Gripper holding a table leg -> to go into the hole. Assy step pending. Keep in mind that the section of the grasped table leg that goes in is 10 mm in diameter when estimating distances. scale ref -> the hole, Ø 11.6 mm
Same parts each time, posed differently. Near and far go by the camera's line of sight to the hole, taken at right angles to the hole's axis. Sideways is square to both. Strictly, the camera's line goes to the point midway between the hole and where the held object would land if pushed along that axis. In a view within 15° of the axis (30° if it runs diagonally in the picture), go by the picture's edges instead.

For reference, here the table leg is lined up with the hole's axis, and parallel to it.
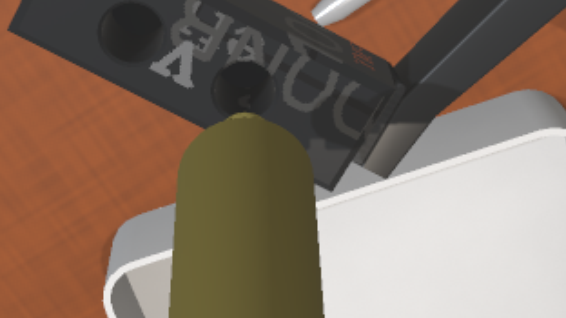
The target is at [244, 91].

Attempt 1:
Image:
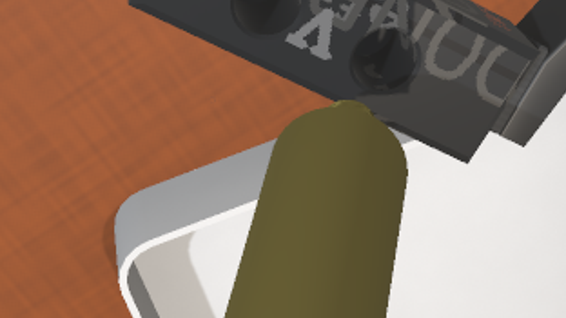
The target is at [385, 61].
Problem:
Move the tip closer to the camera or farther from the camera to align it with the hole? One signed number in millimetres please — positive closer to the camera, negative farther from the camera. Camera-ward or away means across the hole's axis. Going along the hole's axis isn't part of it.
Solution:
2.3
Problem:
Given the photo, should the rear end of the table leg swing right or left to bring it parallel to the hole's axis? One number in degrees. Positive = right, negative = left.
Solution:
14
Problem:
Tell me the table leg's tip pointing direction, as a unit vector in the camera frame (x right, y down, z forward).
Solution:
[0.17, -0.42, 0.89]

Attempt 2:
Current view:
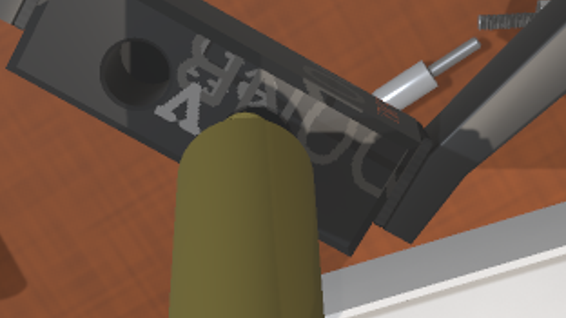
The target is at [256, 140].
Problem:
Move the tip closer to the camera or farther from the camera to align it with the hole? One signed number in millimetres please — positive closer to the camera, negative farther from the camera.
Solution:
-0.9
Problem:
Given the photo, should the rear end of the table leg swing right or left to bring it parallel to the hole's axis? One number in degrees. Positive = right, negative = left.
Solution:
-6
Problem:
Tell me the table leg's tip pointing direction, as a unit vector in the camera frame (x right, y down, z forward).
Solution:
[0.01, -0.40, 0.91]

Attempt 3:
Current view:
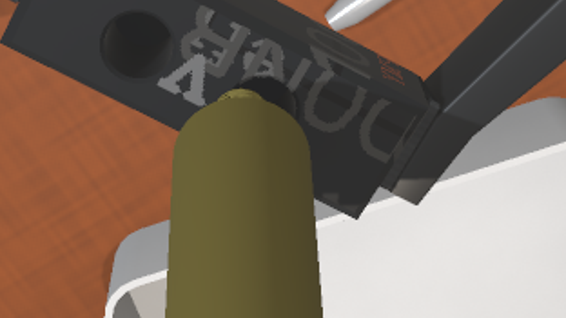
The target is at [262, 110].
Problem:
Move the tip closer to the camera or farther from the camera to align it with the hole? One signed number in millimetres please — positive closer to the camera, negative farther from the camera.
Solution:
0.3
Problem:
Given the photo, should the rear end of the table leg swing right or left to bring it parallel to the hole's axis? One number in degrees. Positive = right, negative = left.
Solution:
0
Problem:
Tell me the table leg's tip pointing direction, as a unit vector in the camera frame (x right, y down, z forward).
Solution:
[0.00, -0.44, 0.90]

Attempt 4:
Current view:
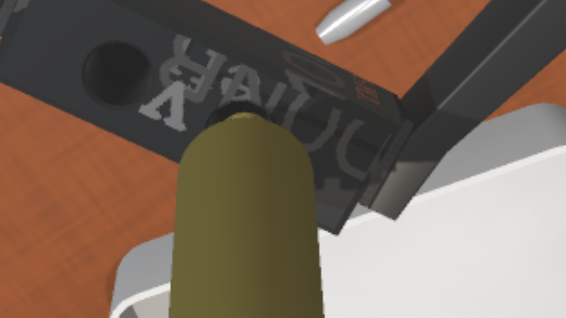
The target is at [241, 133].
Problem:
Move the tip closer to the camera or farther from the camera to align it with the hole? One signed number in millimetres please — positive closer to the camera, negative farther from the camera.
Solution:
-1.4
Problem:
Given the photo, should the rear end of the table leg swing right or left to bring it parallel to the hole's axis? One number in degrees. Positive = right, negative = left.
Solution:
0
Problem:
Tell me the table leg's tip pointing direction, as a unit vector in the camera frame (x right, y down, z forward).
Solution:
[0.01, -0.40, 0.91]

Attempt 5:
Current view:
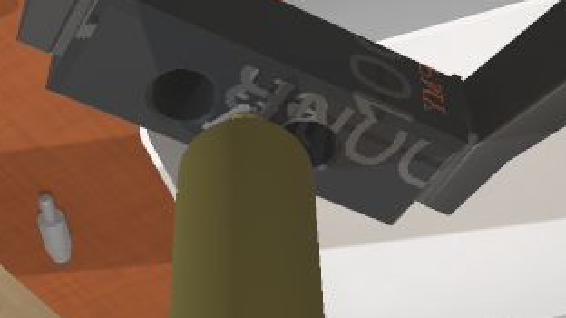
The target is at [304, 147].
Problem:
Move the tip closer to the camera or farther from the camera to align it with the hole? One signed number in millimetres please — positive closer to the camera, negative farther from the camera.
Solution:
-4.2
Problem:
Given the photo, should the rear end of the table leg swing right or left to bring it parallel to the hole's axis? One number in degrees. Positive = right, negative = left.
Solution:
-1
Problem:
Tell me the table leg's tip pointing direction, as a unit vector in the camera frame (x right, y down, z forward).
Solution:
[0.01, -0.40, 0.91]
